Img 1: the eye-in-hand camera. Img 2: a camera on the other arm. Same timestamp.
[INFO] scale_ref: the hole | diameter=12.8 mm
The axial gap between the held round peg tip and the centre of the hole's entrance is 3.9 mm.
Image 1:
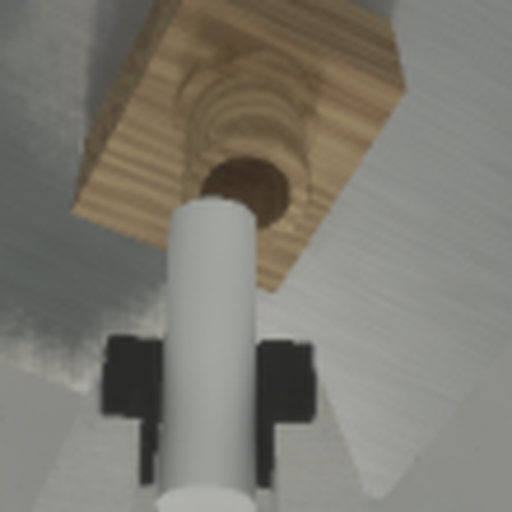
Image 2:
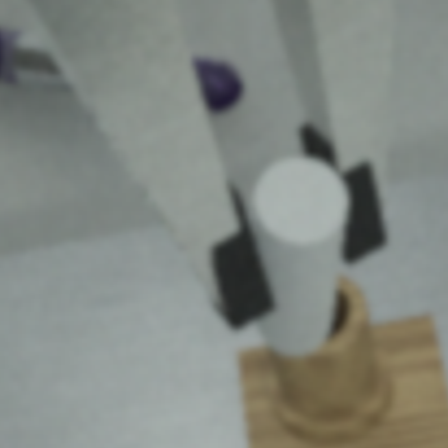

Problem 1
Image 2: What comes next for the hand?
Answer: Swing the held round peg's back end 7.0 deg to the left and 18.7 deg away from the viewer, pivoting on its tip. Shift the held round peg 3.4 mm to the right and 3.8 mm away from the viewer. Then guide it straight in.
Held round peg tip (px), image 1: (213, 224)
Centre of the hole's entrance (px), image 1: (246, 195)
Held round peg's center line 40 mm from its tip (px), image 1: (206, 488)
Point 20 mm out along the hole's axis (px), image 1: (246, 281)
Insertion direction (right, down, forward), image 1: [0.03, -0.52, 0.85]
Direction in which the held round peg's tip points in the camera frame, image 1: [0.03, -0.78, 0.62]
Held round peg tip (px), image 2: (293, 320)
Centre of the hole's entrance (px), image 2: (313, 311)
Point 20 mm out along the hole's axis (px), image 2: (293, 230)
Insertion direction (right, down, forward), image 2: [0.07, 0.50, 0.86]
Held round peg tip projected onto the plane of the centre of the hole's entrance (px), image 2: (297, 334)
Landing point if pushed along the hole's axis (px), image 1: (213, 208)
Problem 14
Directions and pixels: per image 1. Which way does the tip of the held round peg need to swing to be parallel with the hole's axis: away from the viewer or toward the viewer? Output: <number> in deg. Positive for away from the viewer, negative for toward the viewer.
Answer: +19.9
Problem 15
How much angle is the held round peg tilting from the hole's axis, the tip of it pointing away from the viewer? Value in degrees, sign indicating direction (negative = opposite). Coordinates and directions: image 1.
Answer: -19.9
